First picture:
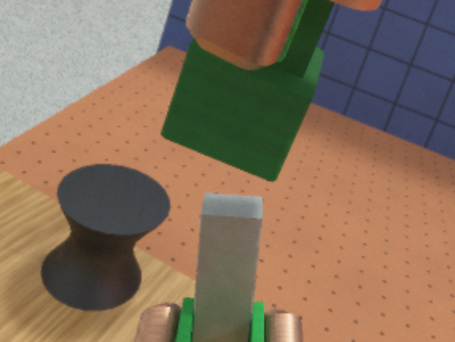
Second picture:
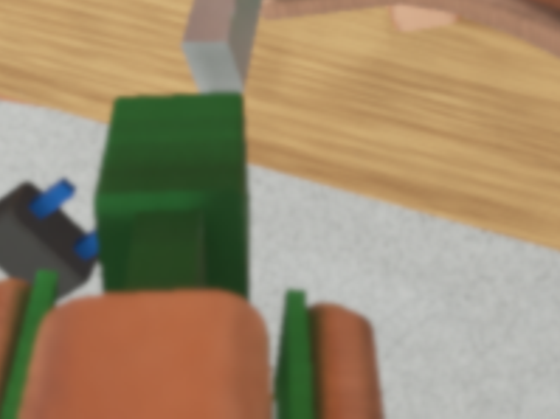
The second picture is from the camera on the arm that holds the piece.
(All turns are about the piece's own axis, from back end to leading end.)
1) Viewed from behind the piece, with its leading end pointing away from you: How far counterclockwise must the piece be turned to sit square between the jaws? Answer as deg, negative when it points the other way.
-8.1

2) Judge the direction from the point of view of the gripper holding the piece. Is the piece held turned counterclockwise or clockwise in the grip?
counterclockwise
